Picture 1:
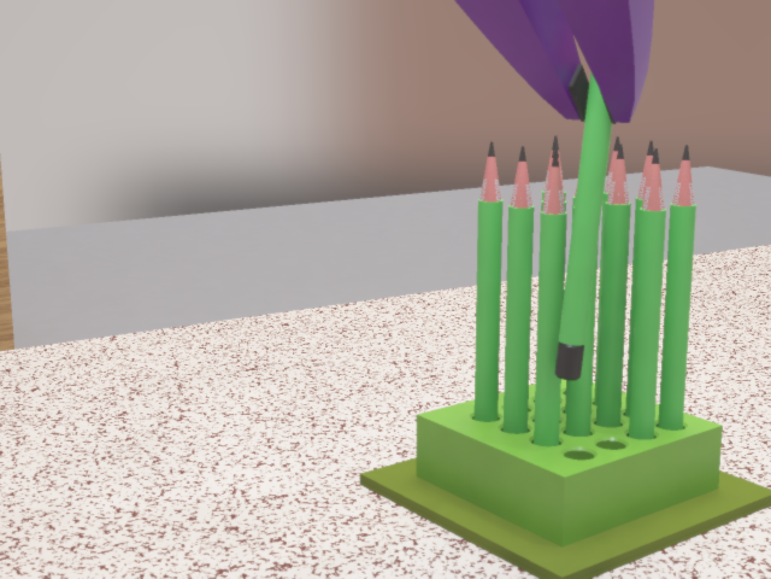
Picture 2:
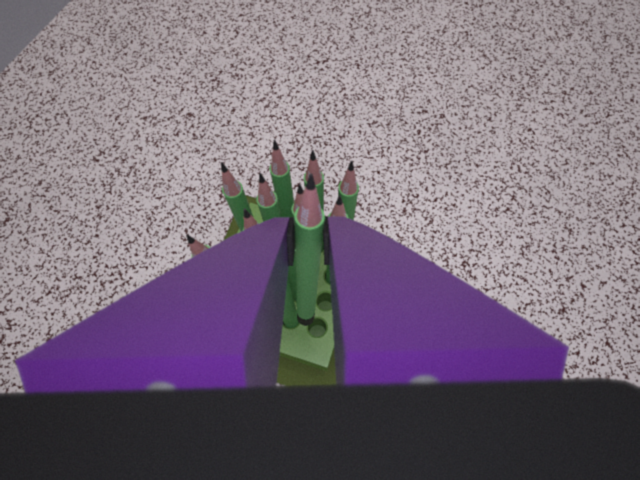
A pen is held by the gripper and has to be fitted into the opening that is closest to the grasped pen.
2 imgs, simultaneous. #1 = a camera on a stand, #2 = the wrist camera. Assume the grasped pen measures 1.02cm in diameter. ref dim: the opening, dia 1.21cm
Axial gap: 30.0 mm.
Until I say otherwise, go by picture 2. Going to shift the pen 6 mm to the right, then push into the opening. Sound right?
No. Swing the pen's upper end 3° to the left and 5° toward the bottom of the picture, pivoting on its bottom. Then make that move, and push it straight in.
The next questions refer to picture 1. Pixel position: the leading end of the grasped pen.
[567, 377]
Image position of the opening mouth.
[579, 453]
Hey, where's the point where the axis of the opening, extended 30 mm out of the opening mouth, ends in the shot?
[581, 380]
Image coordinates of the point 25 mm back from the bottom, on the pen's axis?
[575, 315]
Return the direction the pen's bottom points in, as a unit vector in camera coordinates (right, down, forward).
[-0.09, 0.98, 0.19]
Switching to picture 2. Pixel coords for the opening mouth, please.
[317, 327]
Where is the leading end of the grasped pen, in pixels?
[305, 317]
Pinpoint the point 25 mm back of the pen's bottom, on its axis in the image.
[306, 304]
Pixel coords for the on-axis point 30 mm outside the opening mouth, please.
[316, 317]
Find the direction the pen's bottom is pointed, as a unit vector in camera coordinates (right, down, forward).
[-0.05, 0.46, 0.89]
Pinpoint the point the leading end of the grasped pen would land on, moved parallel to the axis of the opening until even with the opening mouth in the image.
[307, 326]
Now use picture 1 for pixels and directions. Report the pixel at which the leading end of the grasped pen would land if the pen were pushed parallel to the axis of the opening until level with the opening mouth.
[564, 449]
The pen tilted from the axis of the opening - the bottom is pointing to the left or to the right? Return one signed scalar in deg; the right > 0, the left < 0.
-5
